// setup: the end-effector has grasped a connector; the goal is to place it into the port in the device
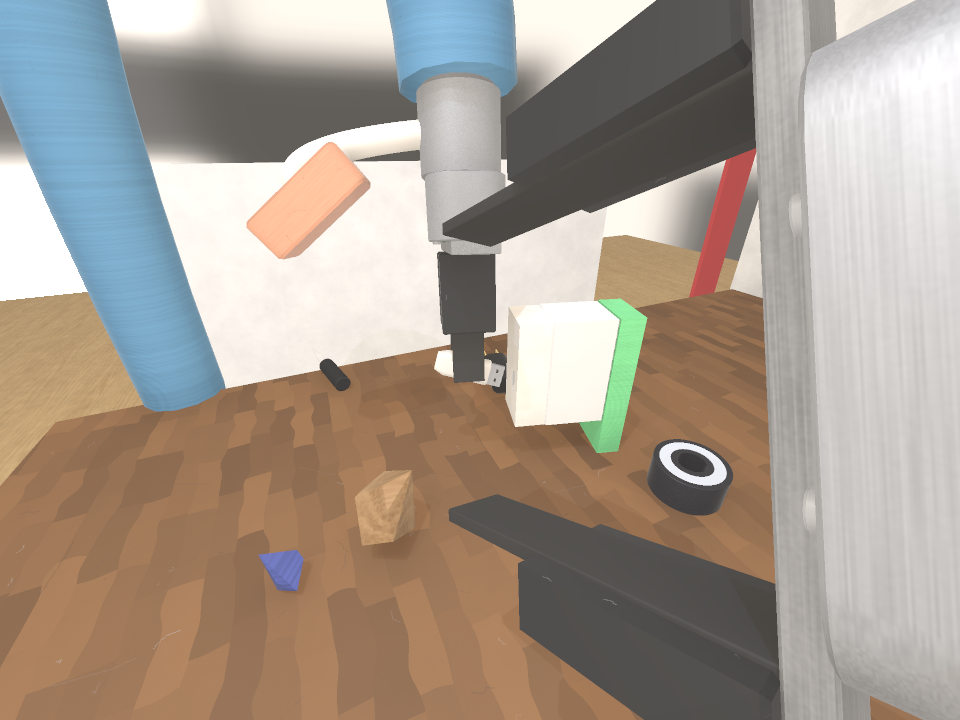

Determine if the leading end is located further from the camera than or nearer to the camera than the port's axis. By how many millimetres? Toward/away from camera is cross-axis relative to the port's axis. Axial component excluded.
Hard to tell from this view: somewhere between 12.0 mm nearer and 2.0 mm further. I'd look again from closer, or from another side.

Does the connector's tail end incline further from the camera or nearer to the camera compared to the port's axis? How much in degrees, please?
further, 0.5°

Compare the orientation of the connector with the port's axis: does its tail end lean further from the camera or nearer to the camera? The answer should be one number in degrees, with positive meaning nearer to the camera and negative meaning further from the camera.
-0.5
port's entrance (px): (513,380)
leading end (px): (502,376)
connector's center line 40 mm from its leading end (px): (441,361)
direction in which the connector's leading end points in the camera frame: [0.97, 0.24, 0.09]
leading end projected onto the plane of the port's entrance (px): (513,375)
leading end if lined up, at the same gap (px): (502,381)
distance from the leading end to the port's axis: 4.1 mm
